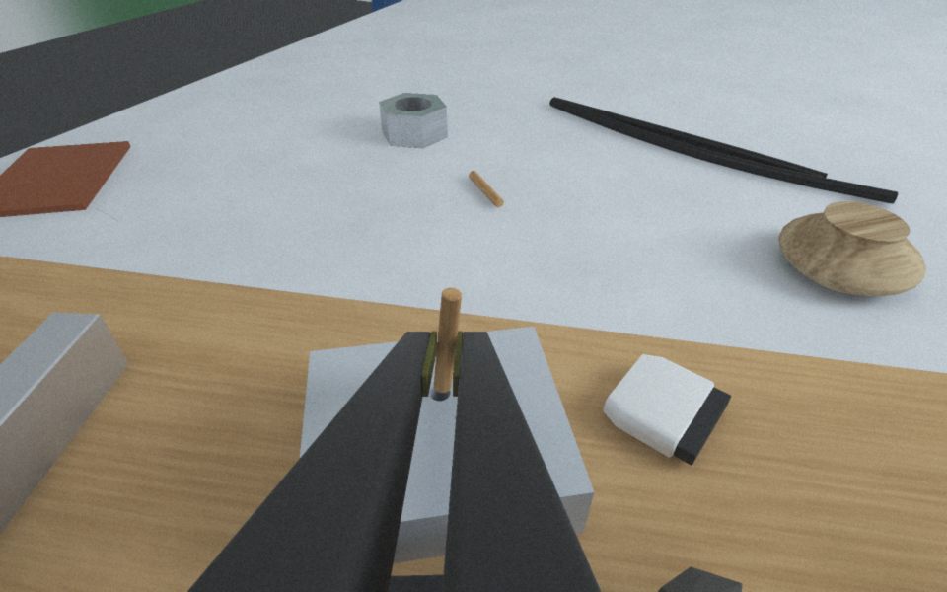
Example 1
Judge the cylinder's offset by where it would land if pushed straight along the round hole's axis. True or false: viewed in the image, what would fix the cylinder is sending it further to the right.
False

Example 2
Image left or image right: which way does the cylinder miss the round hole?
Image right

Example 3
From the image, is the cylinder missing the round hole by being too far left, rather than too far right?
No

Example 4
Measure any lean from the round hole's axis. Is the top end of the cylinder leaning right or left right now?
Right

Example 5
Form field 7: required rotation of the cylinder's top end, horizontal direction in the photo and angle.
Left, 6°

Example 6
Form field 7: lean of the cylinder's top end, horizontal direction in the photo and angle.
Right, 6°
